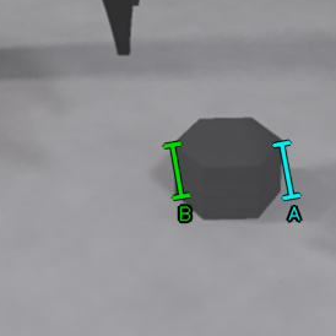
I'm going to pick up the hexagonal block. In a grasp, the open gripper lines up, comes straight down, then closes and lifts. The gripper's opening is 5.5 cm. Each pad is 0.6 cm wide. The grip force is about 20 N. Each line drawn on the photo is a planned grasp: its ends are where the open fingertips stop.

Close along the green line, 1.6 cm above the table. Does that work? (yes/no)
no
